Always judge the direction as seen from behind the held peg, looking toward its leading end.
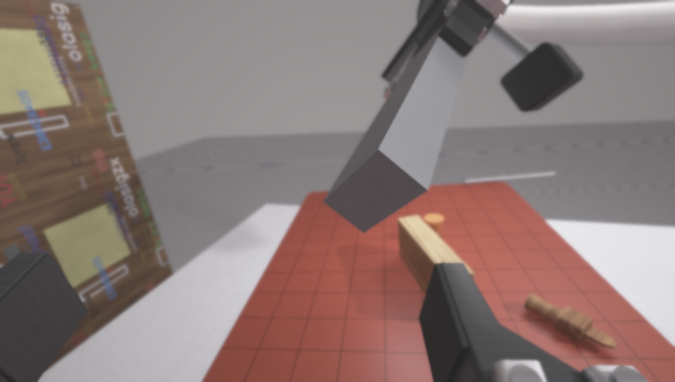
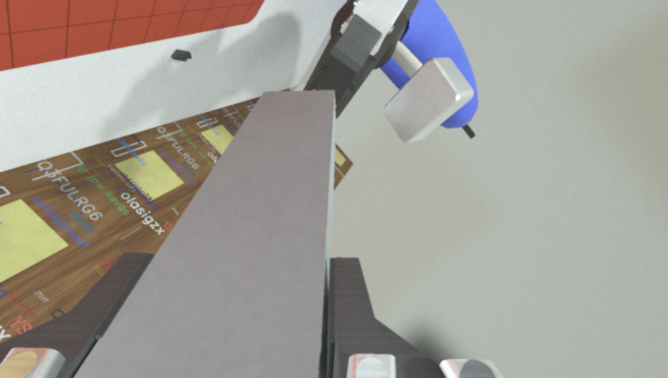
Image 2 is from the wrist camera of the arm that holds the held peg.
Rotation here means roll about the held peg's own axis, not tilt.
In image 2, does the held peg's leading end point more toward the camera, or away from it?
Away

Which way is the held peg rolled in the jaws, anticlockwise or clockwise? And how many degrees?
4° anticlockwise

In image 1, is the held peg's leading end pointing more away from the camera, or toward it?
Toward
